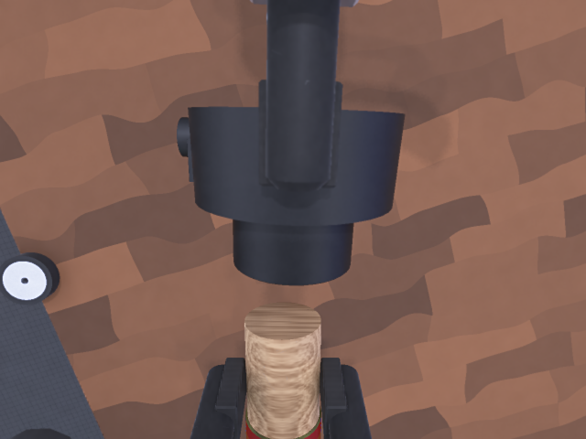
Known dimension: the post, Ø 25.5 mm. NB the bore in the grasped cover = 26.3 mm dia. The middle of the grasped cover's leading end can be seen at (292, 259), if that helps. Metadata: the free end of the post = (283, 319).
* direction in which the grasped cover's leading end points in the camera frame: [-0.03, 0.96, 0.27]
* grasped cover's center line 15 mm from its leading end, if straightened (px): (292, 212)
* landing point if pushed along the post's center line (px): (292, 324)

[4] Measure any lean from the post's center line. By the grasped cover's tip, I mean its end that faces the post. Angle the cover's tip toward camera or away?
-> toward

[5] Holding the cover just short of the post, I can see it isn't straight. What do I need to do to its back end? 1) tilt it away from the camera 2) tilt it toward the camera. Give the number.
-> 1

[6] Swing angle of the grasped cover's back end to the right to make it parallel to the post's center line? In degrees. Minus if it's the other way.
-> -2

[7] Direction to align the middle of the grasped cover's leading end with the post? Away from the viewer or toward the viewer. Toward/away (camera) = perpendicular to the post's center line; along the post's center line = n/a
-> away

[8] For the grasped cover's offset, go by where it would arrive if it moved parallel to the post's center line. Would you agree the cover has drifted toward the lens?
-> Yes
